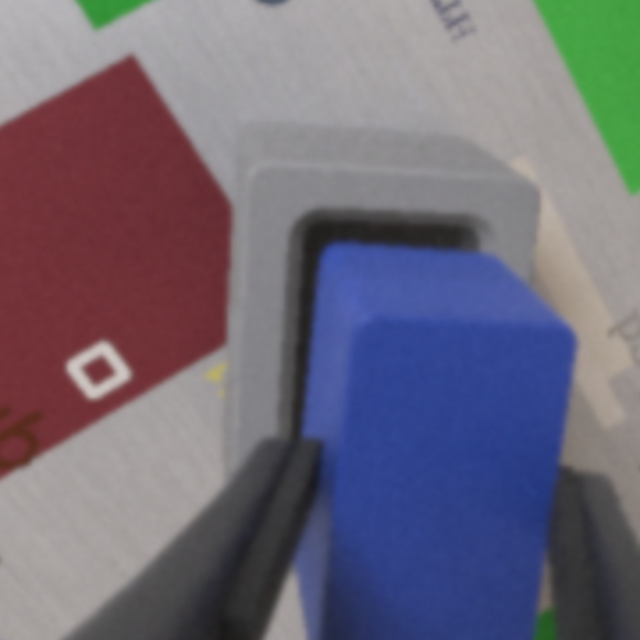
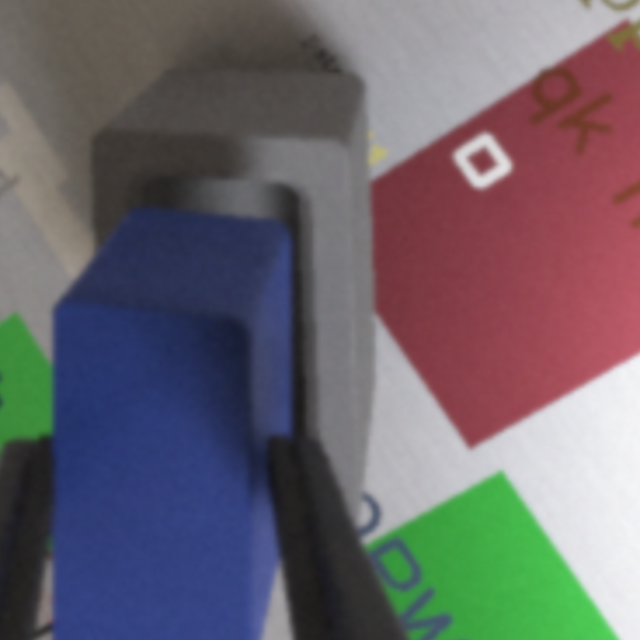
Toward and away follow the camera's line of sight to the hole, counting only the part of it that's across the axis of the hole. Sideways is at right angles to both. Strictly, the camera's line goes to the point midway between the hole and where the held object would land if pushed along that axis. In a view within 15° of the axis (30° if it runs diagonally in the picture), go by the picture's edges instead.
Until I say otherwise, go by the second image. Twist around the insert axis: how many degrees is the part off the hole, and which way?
2°, clockwise
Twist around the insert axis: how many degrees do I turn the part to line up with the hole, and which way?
2°, counterclockwise
